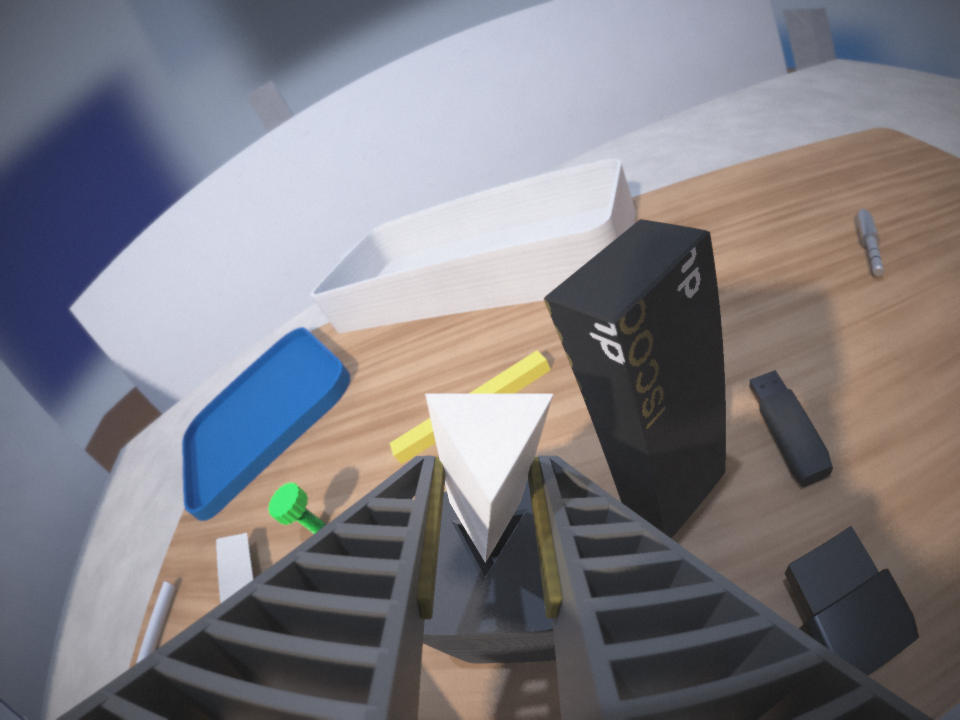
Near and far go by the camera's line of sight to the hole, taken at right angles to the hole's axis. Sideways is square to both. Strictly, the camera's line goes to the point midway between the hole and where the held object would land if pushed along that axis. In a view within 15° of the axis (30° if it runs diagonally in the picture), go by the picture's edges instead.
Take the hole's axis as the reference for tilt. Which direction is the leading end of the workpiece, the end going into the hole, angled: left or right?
left
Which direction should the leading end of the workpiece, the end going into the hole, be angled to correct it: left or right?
right
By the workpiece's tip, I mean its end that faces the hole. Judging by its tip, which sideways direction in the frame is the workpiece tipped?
Left
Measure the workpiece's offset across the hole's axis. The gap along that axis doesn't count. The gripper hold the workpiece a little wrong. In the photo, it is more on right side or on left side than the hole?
Right side
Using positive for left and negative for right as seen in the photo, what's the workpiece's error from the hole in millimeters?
-2.2 mm
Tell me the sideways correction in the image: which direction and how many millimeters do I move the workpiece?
Left, 2.2 mm
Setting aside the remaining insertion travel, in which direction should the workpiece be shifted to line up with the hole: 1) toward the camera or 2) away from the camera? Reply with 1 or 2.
2
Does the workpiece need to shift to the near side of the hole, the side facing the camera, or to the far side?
far
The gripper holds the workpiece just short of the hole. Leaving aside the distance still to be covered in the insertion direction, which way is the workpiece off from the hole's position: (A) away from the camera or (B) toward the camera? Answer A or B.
B
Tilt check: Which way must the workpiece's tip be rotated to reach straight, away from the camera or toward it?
The tip must be rotated 28° toward the camera.
